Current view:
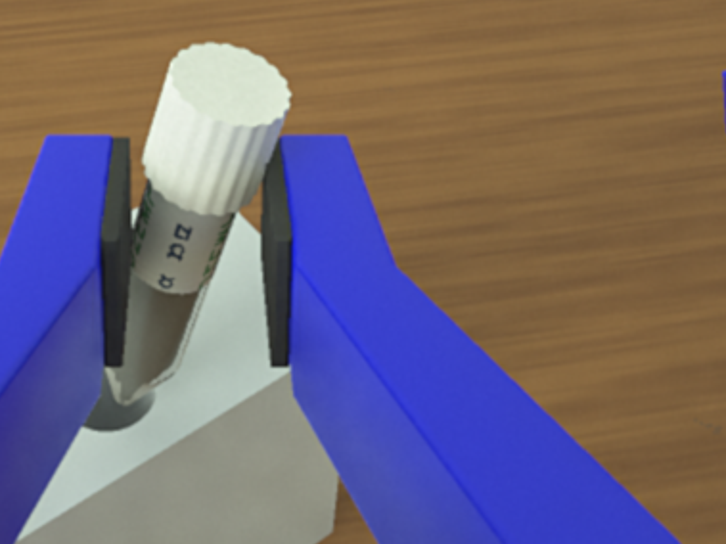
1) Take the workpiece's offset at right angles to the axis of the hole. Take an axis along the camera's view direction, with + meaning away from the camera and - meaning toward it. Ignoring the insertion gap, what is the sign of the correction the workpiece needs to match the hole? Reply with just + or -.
+
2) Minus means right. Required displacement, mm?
2.3 mm
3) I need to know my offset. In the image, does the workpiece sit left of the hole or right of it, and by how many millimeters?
Right of it, 2.3 mm
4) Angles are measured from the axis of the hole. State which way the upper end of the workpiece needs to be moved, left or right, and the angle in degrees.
Left, 14 degrees
